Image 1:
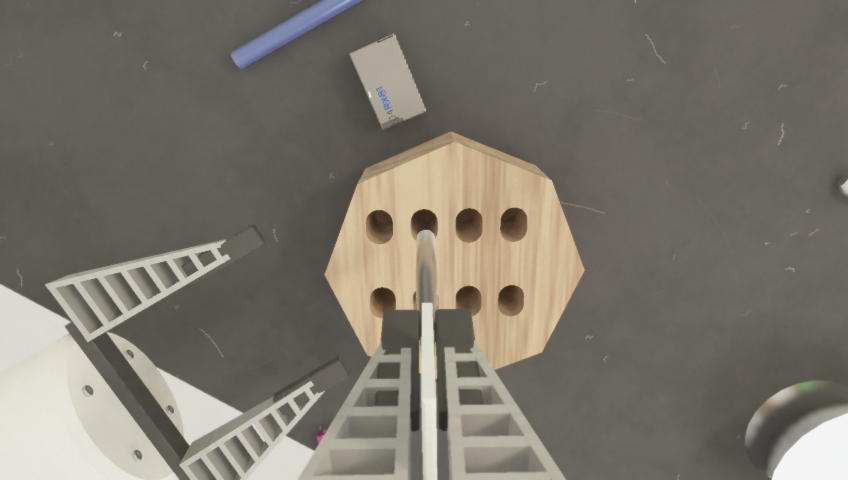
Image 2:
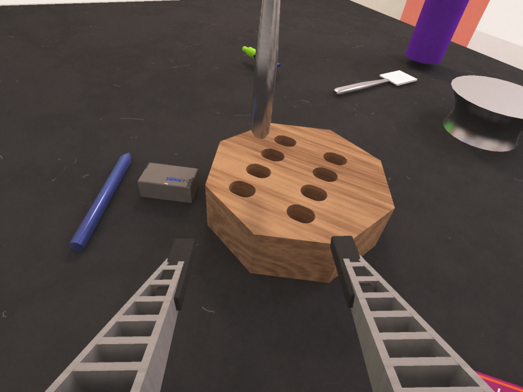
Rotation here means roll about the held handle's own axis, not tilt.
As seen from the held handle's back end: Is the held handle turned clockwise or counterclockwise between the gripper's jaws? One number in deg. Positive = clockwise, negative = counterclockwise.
0
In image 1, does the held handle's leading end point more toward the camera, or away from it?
away
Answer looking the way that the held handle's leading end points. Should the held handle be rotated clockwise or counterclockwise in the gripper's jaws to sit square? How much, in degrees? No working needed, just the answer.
0°
